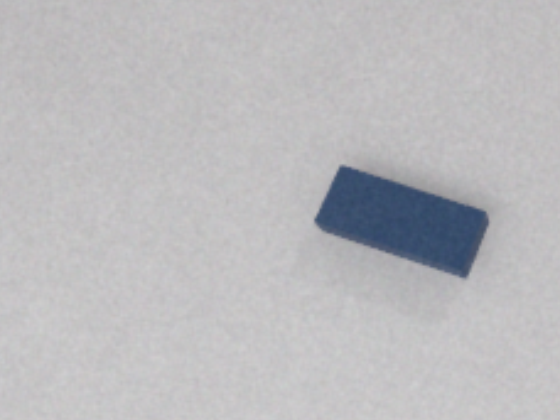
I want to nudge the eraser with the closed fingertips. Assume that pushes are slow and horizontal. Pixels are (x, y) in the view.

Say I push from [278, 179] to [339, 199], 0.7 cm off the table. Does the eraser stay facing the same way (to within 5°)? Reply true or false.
true
